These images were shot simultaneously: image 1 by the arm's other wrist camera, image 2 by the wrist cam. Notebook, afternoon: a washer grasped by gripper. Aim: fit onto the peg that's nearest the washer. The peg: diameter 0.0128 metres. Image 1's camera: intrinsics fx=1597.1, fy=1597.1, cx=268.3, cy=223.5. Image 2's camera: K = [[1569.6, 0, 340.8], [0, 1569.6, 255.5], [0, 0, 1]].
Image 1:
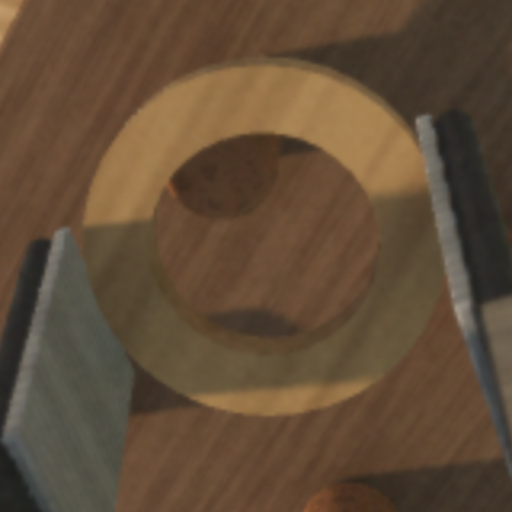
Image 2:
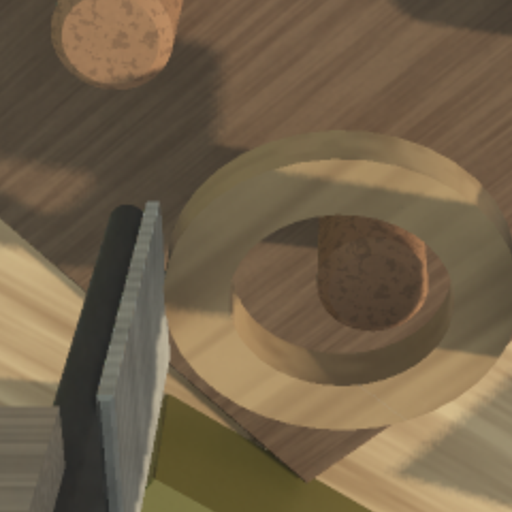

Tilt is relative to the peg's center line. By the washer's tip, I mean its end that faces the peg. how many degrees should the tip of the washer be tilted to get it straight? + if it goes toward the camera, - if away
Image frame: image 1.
+7°
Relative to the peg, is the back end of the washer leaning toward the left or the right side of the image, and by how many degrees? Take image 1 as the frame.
Toward the left side, 3 degrees
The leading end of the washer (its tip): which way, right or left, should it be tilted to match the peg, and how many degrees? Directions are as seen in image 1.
Left, 3°
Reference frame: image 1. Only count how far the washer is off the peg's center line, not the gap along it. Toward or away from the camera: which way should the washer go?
Toward the camera
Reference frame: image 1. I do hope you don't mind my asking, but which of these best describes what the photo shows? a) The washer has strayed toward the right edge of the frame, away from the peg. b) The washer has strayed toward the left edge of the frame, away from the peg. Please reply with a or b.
a
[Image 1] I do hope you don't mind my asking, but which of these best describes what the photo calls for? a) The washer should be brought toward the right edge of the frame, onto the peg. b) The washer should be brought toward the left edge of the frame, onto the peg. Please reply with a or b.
b
